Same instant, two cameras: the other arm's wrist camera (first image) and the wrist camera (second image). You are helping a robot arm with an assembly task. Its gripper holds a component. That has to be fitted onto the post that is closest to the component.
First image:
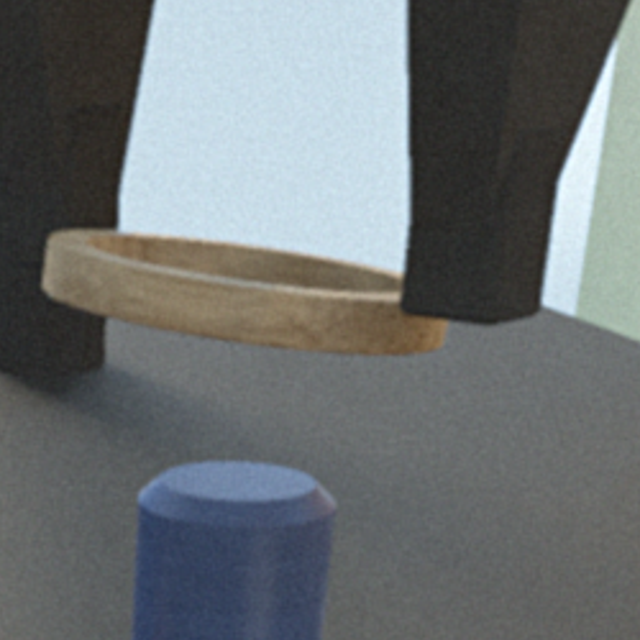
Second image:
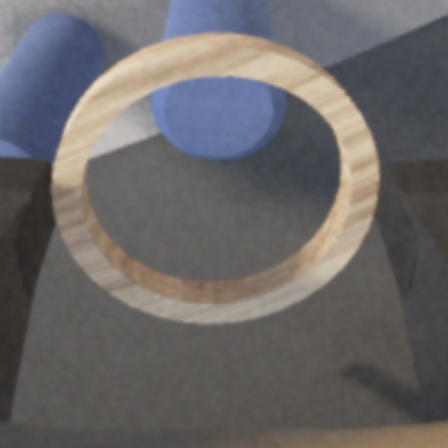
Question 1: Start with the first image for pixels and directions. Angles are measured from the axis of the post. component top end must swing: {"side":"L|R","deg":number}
{"side":"L","deg":7}

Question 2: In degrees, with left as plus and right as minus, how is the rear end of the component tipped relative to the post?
-7°

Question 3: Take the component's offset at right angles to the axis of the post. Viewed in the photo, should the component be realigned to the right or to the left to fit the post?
Right

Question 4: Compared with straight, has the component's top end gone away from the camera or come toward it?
Away

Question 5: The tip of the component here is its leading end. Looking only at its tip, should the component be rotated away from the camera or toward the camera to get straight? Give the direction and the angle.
Away from the camera, 2°
